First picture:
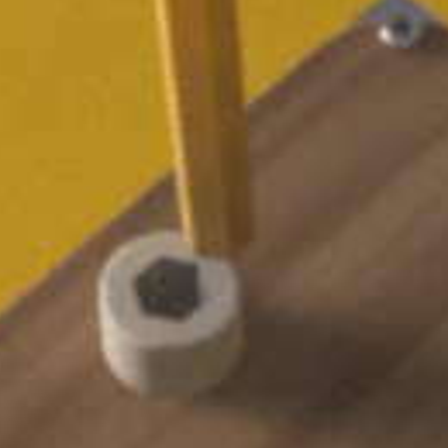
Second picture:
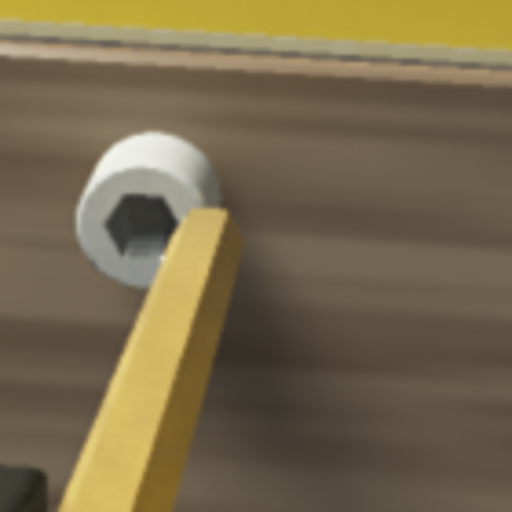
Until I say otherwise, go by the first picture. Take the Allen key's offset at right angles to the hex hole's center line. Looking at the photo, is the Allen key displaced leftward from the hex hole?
No
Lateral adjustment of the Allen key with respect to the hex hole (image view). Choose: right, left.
Left
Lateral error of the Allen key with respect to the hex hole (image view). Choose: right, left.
Right
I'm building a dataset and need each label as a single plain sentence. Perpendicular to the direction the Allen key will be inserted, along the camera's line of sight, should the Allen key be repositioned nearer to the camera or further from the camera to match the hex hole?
It should be repositioned nearer to the camera.
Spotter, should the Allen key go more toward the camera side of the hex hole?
Yes
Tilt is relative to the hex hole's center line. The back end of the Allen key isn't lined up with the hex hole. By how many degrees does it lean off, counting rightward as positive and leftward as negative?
-3°
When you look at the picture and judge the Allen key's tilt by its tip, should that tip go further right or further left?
The tip should go further left.
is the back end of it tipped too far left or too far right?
left
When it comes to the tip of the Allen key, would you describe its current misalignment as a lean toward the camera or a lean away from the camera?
Toward
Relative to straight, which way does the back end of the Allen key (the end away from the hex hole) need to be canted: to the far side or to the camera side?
Camera side
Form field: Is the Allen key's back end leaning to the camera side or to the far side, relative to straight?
The back end leans 5° to the far side.
